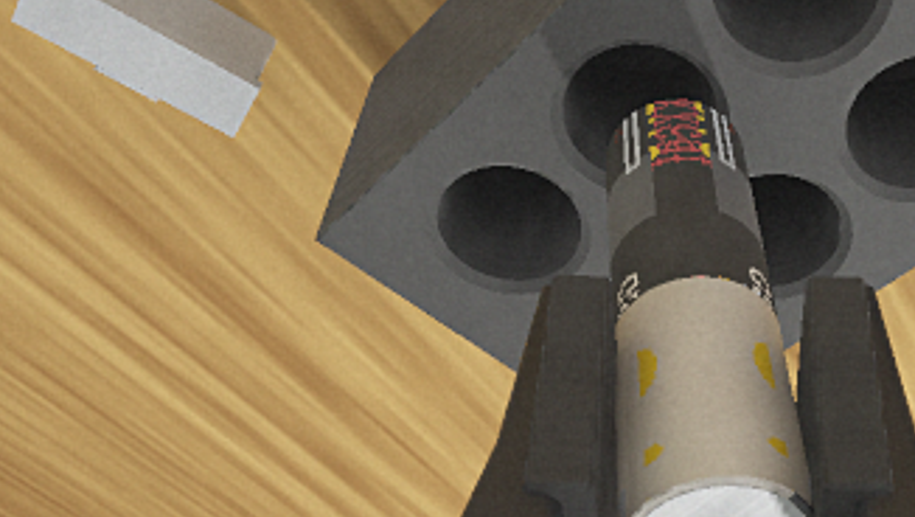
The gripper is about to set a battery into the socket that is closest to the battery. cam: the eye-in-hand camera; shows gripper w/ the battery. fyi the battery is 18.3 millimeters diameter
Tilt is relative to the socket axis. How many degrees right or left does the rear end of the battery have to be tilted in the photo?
4° left.

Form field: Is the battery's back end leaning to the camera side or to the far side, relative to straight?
The back end leans 3° to the camera side.

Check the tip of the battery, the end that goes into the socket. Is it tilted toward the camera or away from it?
Away from it

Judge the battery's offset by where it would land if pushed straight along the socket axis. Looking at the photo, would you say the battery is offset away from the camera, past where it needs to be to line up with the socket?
Yes

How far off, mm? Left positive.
-4.8 mm

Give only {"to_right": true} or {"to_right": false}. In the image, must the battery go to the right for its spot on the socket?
{"to_right": false}

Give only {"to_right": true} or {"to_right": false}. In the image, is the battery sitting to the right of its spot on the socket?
{"to_right": true}
